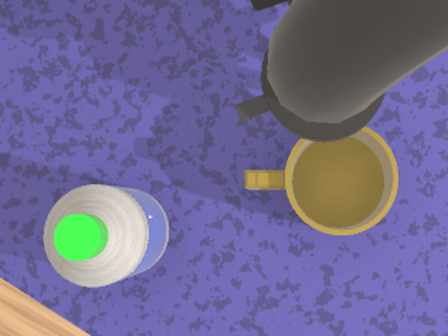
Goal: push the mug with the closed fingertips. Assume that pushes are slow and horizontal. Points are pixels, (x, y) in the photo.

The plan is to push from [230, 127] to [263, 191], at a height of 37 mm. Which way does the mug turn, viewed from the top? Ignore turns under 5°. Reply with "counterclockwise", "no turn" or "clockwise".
counterclockwise
